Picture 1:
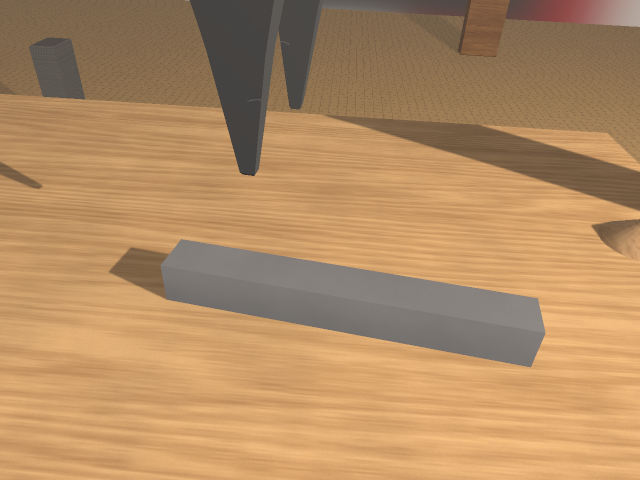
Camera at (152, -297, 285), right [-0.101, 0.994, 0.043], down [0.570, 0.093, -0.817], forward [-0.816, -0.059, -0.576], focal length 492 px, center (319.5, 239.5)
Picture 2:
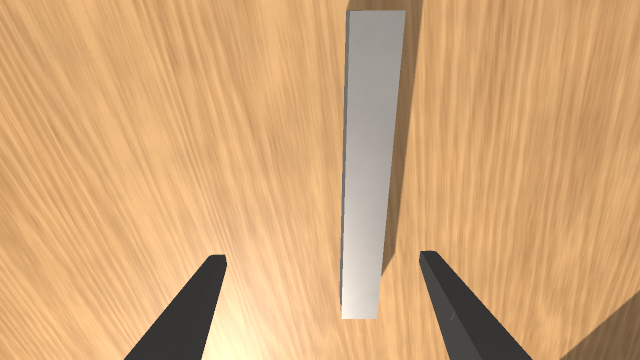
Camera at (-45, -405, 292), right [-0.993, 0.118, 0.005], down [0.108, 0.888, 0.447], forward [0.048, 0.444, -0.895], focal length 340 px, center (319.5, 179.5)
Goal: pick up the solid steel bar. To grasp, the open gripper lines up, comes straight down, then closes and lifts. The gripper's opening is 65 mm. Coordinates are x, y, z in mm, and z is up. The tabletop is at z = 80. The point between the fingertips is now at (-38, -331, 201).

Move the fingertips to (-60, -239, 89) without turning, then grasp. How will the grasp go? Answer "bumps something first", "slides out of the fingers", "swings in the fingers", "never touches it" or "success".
swings in the fingers

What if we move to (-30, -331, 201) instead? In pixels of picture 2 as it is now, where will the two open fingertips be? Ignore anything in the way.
(204, 261) and (397, 258)

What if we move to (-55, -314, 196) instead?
(285, 280) and (461, 277)

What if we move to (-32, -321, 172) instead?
(235, 233) and (387, 230)

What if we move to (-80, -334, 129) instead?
(339, 154) and (465, 152)

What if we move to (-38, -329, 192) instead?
(234, 246) and (412, 243)

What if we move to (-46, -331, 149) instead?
(269, 185) and (406, 182)

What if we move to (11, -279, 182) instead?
(159, 329) and (300, 327)
